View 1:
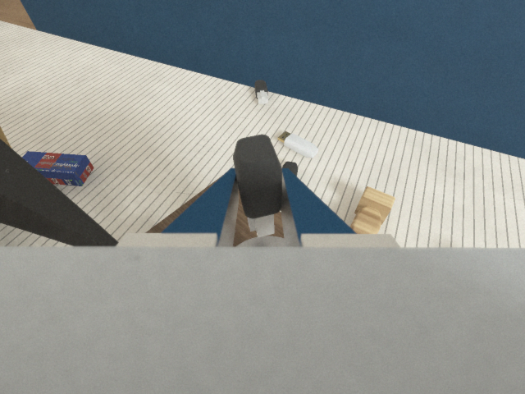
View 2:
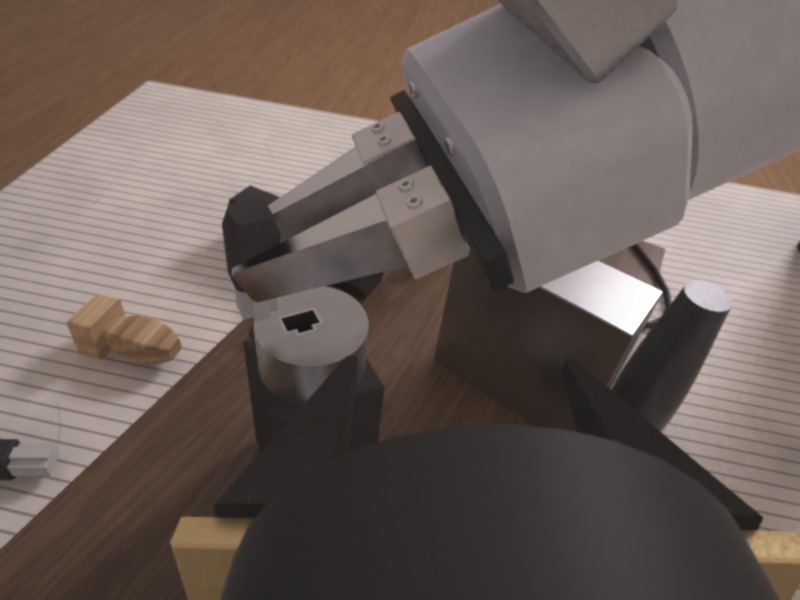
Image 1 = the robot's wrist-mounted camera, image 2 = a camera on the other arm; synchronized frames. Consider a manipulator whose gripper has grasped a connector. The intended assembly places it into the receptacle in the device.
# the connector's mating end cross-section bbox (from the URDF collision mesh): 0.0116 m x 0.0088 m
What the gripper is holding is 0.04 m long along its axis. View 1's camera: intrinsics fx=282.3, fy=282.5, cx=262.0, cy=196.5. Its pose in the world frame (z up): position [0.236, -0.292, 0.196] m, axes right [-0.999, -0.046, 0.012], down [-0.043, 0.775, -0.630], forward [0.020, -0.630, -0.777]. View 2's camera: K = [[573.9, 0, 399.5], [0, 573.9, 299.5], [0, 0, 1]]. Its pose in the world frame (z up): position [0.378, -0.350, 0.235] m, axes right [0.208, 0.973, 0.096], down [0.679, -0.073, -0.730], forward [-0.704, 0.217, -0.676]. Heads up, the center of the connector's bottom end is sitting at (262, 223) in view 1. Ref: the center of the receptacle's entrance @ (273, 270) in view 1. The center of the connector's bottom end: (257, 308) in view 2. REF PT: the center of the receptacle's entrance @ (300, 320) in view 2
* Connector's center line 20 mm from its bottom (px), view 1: (259, 192)
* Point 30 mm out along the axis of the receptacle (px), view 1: (276, 230)
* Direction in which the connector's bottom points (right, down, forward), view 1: [0.05, 0.62, 0.78]
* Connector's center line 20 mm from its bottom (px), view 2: (253, 263)
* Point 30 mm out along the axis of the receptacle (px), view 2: (298, 254)
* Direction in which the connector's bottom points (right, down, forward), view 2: [-0.12, 0.69, 0.72]
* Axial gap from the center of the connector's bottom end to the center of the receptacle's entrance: 12.2 mm
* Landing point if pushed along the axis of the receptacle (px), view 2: (259, 334)
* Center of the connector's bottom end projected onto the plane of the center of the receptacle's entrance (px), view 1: (262, 239)

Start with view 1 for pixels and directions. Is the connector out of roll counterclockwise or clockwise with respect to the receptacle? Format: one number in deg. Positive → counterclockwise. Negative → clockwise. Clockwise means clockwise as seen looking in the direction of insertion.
1

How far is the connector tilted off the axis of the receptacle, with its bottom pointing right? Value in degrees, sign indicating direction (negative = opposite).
4

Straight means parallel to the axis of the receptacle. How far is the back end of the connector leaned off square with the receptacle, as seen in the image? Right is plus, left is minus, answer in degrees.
-4°

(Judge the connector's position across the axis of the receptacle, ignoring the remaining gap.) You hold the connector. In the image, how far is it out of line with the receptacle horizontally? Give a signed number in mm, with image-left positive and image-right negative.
+5.2 mm

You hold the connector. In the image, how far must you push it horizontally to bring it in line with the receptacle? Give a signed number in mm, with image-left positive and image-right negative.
-5.2 mm

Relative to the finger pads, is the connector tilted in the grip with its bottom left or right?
Right

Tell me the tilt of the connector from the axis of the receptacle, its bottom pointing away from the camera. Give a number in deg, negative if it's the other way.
1

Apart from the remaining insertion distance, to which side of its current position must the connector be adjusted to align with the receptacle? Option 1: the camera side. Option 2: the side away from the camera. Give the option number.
1
